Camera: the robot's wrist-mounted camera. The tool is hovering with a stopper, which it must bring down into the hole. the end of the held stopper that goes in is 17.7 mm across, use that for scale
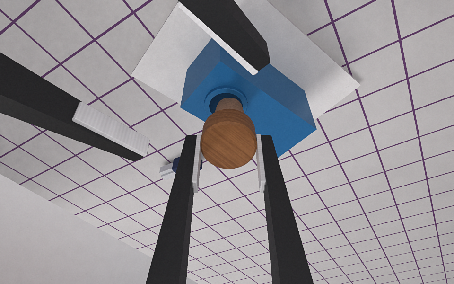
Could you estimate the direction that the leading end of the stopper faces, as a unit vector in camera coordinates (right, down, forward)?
[0.02, -0.53, 0.85]
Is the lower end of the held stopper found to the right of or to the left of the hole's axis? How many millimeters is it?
right, 2.0 mm
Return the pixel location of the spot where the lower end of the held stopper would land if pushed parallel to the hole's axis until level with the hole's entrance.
(229, 105)
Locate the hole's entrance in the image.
(225, 106)
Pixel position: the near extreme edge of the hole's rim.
(225, 92)
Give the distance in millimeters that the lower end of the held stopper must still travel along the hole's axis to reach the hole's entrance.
3.5 mm
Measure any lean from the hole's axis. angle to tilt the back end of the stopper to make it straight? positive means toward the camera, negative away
-13°
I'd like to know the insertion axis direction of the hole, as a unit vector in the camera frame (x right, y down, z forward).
[0.00, -0.71, 0.71]
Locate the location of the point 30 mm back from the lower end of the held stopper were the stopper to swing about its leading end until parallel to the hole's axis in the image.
(229, 149)
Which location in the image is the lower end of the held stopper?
(229, 109)
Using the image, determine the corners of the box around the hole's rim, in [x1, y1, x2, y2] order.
[209, 92, 242, 119]
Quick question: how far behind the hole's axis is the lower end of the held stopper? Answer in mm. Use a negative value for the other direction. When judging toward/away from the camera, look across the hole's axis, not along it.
-0.8
